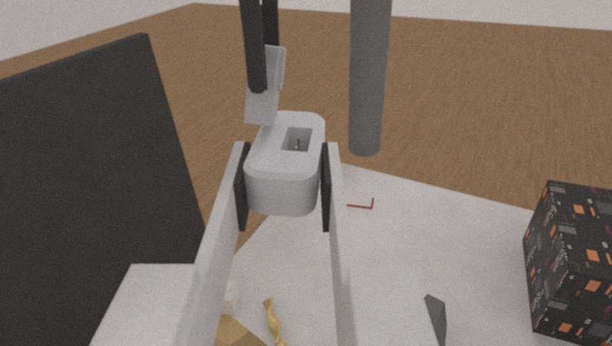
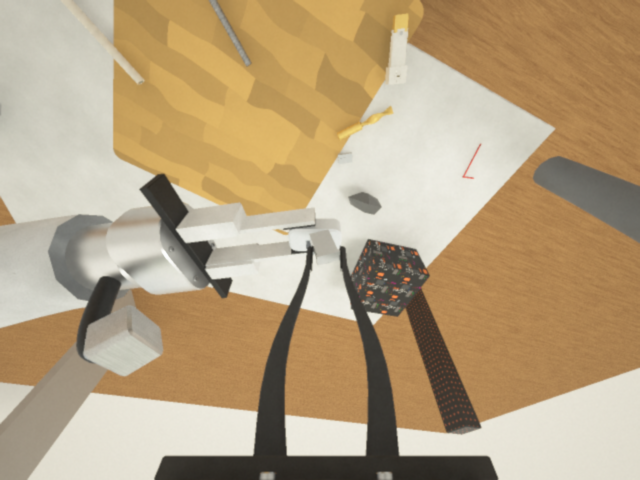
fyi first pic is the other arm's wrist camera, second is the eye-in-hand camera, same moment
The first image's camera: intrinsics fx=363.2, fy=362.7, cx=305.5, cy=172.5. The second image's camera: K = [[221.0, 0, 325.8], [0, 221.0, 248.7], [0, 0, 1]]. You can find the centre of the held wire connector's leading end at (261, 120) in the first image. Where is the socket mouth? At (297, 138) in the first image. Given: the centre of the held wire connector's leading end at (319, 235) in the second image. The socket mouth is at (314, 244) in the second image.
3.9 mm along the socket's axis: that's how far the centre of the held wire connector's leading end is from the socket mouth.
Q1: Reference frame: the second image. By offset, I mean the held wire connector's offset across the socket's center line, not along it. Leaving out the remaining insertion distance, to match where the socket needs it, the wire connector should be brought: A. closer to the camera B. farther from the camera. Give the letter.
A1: B

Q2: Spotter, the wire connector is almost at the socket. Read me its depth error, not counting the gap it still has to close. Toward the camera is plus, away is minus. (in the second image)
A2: +13 mm

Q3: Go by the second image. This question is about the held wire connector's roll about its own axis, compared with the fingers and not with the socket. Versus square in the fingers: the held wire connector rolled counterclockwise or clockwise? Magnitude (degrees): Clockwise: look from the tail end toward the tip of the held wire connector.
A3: Counterclockwise, 2 deg

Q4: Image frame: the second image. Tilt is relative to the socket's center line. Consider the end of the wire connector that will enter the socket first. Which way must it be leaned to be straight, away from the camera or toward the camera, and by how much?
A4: Away from the camera, 4°

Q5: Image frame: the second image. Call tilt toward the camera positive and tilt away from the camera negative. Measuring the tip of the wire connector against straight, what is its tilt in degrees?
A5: +4°

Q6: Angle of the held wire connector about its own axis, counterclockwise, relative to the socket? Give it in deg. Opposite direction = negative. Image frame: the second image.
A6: +3

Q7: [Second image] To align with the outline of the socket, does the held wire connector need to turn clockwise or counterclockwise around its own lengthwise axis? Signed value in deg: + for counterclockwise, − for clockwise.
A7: -3

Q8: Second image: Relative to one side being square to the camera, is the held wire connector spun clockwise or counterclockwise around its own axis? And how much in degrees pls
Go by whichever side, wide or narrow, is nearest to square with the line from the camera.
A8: Clockwise, 13 deg

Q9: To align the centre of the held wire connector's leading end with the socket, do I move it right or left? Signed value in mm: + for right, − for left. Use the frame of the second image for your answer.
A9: -3

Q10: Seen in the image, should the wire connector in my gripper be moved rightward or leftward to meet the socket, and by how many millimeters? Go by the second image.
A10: Leftward, 3 mm

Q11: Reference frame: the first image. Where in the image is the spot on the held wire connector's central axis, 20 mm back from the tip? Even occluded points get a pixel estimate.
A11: (266, 58)

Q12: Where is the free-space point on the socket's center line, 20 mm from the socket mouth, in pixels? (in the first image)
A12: (296, 81)

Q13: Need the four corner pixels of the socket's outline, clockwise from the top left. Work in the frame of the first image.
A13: (288, 126), (312, 128), (307, 152), (280, 150)

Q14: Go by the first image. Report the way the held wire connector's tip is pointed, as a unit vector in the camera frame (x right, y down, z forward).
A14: [-0.13, 0.93, 0.34]

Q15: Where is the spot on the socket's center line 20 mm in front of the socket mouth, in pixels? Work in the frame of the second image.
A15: (313, 262)

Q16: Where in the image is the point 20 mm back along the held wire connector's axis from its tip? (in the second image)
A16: (326, 254)

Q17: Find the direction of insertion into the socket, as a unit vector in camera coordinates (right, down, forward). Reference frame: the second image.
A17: [0.00, -0.67, 0.74]

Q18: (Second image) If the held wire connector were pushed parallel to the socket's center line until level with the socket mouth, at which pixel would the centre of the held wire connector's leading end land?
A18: (319, 232)

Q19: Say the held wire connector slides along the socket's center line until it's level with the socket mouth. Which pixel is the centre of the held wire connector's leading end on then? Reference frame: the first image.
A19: (261, 130)
